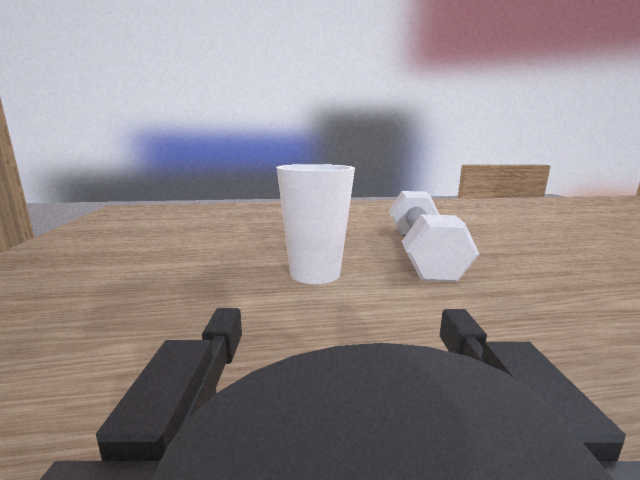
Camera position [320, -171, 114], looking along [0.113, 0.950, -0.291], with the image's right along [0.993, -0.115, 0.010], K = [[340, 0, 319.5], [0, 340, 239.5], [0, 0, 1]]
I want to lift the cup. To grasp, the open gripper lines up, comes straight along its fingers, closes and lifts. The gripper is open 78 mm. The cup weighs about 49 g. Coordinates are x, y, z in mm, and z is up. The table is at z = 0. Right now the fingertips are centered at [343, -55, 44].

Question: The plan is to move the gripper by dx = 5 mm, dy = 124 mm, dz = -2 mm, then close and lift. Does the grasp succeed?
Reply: No.
